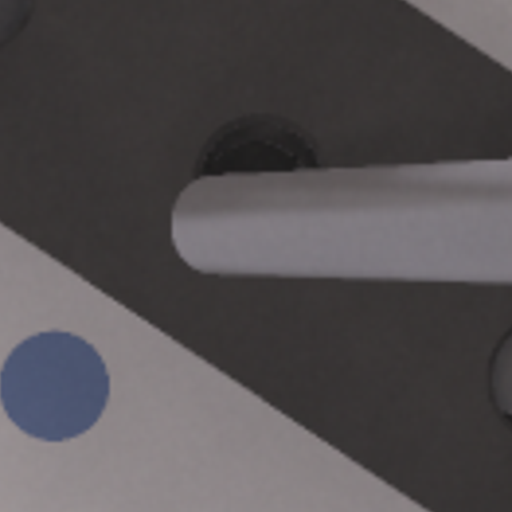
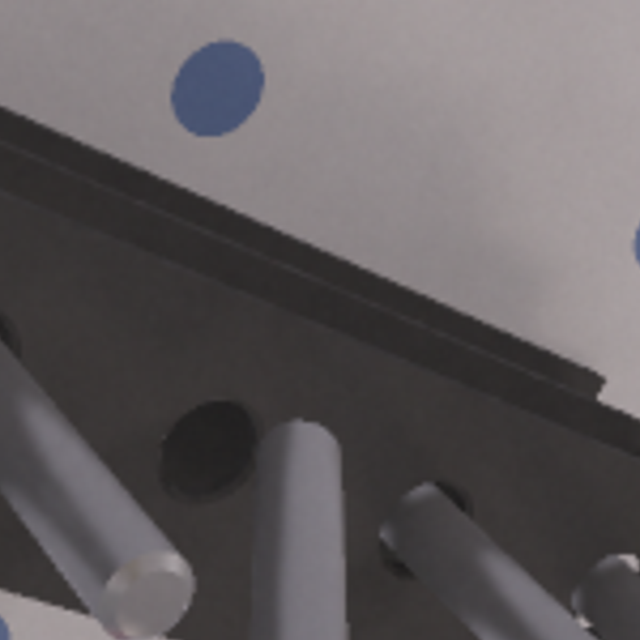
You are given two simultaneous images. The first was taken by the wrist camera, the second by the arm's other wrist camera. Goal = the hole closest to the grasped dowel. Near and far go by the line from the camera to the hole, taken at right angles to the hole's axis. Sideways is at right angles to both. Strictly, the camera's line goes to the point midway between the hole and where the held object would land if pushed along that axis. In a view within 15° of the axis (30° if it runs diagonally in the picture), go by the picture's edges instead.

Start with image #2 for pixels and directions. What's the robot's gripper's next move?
Tilt the grasped dowel's rear end 21° right and 19° to the far side, pivoting on its tip. Shift the grasped dowel 5.9 mm left. Then slide it straight in.
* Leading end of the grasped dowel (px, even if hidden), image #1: (209, 225)
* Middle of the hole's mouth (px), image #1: (261, 182)
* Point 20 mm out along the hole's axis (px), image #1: (267, 165)
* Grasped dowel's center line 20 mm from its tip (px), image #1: (340, 223)
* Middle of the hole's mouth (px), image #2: (211, 452)
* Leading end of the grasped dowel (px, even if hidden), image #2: (298, 452)
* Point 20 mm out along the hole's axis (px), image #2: (310, 560)
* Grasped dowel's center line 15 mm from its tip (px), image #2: (298, 541)
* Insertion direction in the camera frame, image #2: [-0.47, -0.37, 0.80]
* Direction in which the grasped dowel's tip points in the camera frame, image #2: [0.00, -0.39, 0.92]
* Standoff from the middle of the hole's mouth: 9.4 mm
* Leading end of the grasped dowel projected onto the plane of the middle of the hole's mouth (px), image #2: (252, 405)
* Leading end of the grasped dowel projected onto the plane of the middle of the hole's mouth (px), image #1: (209, 229)
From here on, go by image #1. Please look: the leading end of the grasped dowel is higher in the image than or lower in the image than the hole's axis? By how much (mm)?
4.0 mm lower
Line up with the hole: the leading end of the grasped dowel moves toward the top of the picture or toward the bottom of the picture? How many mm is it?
4.0 mm up
